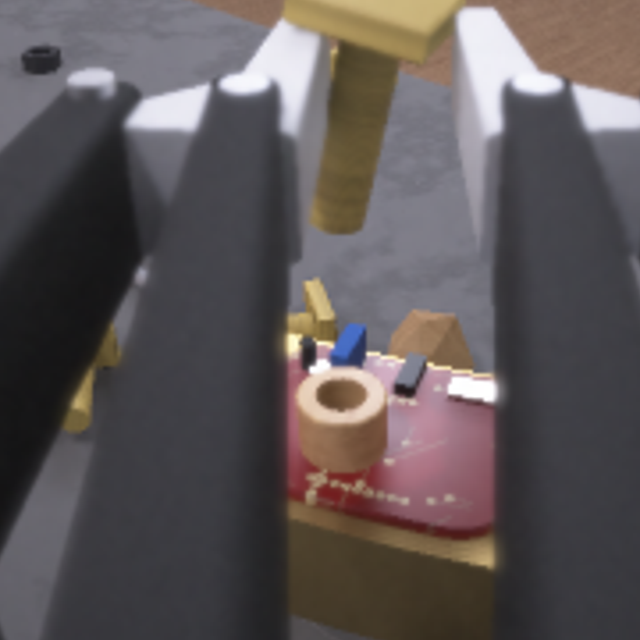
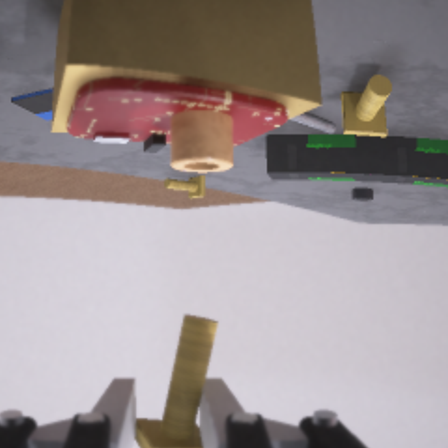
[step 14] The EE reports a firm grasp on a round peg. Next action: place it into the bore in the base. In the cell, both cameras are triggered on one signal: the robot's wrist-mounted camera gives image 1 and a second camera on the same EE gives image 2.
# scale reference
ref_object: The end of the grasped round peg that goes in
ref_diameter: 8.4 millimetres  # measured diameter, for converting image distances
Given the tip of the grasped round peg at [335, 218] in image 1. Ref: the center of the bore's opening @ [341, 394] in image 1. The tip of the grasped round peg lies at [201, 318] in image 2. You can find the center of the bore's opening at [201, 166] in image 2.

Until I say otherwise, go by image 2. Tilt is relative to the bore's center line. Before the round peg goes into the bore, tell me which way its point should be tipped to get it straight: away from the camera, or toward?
Toward
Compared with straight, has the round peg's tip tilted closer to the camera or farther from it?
Farther from the camera.
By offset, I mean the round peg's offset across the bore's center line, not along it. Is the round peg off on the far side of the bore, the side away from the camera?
No
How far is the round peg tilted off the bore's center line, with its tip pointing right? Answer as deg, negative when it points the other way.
11
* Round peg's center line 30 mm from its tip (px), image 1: [375, 25]
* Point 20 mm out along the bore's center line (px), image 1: [337, 303]
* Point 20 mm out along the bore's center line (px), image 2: [202, 246]
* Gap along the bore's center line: 37.3 mm
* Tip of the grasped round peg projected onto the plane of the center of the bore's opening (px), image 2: [201, 164]
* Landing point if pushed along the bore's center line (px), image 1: [342, 404]
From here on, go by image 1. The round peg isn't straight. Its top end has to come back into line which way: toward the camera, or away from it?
away
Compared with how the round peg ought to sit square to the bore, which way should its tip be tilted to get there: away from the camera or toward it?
Toward it
